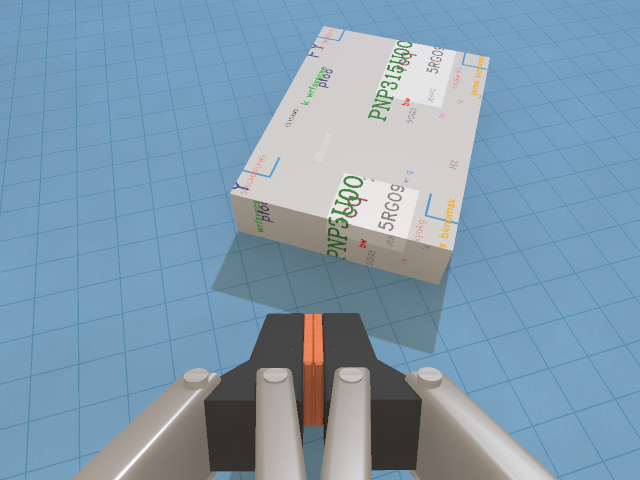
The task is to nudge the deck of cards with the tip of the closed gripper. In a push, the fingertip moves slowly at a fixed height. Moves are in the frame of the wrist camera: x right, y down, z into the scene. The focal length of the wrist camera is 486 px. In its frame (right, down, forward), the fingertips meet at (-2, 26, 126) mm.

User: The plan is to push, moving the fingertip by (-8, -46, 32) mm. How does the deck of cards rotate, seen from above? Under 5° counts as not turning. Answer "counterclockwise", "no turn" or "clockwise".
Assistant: clockwise
